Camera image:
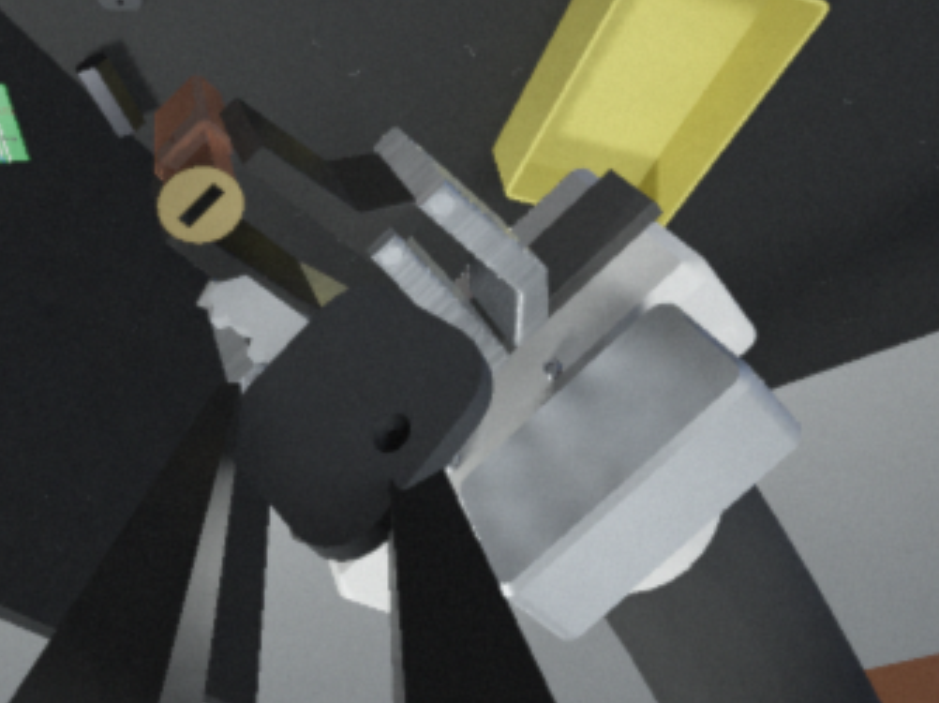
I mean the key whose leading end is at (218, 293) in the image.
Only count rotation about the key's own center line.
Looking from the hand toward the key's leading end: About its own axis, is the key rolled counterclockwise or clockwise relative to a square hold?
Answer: counterclockwise
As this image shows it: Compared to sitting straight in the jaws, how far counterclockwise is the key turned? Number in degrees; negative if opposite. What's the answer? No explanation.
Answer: 34
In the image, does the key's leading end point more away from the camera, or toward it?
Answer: away
